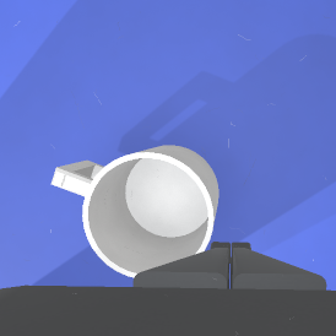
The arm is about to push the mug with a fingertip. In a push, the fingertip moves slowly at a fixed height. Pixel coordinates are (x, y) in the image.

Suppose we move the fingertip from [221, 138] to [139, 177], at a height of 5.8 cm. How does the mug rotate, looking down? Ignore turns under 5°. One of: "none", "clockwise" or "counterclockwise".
counterclockwise

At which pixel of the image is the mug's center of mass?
[155, 199]

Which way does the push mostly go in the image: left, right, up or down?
left
